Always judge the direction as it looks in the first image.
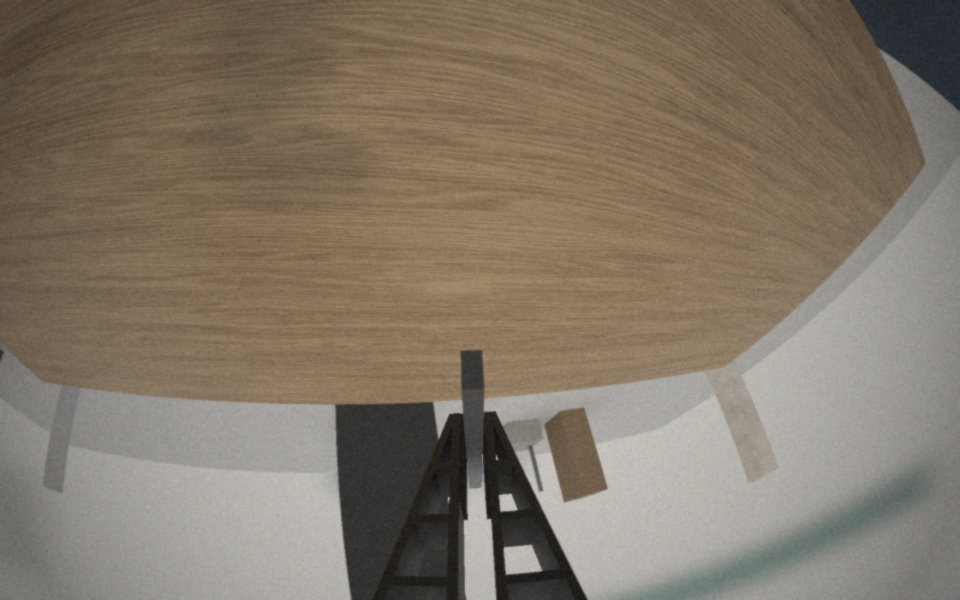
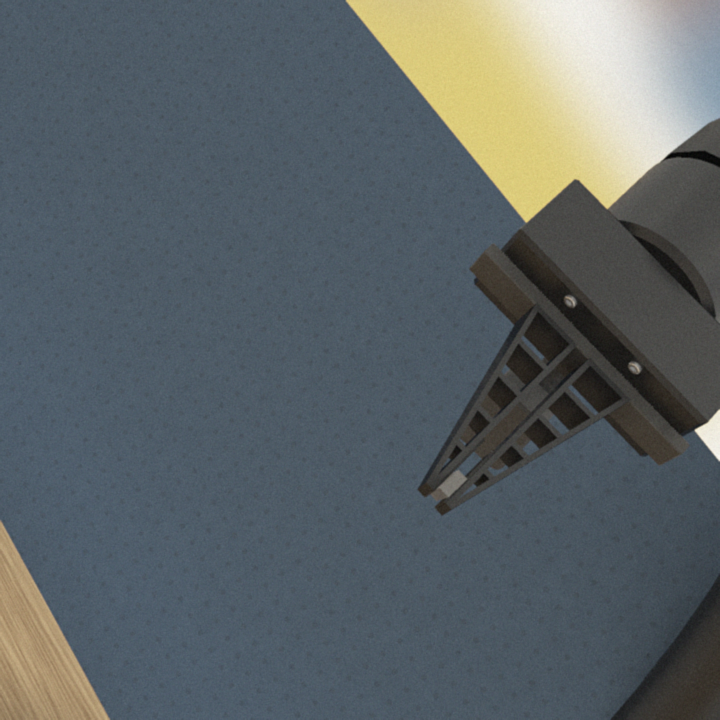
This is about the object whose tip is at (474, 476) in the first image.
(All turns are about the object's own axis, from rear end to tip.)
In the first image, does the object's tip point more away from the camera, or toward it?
away
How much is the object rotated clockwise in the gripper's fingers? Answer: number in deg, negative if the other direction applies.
0
